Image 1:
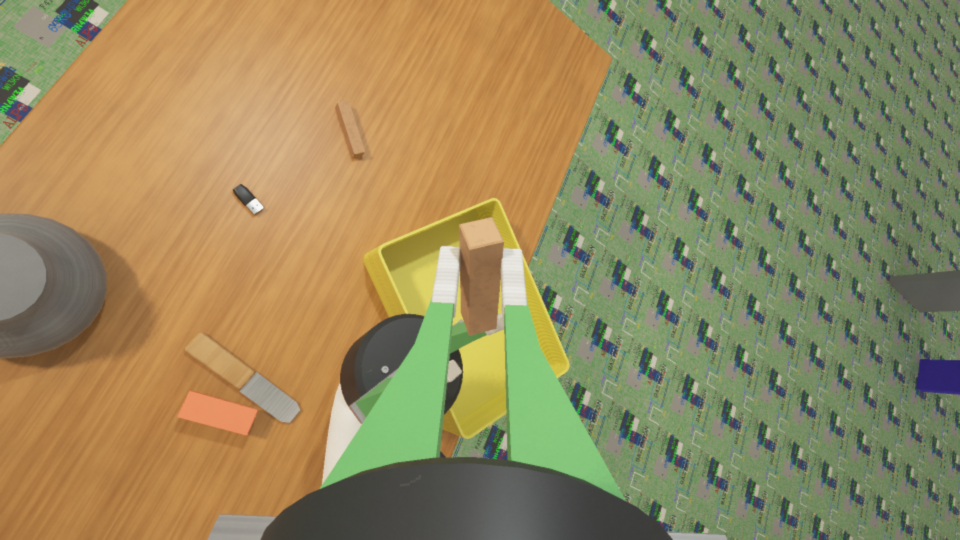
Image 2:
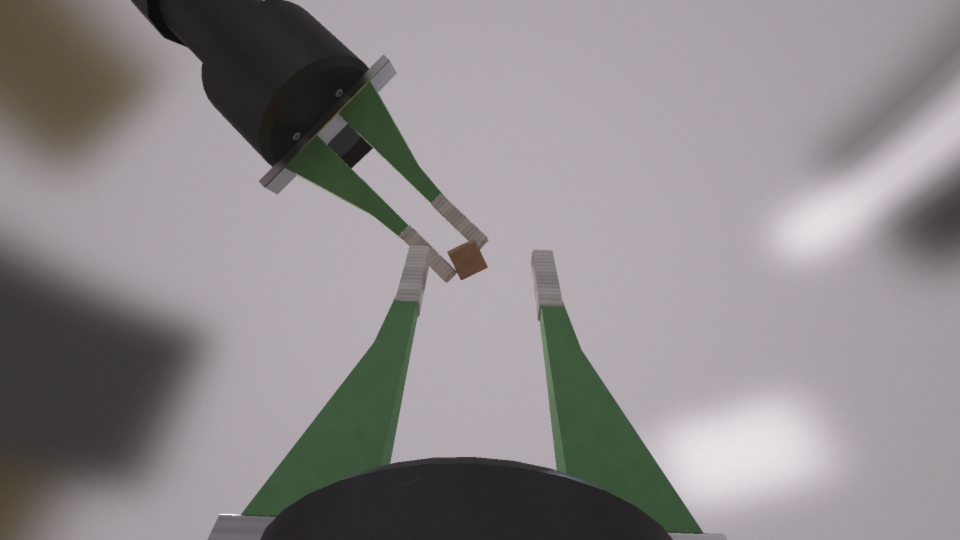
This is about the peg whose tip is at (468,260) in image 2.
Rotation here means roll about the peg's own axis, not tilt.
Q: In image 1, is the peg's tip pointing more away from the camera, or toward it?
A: Away

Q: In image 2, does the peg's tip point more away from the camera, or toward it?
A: Toward

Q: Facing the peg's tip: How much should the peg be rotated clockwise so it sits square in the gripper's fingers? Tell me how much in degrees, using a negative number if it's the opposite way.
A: -19.8
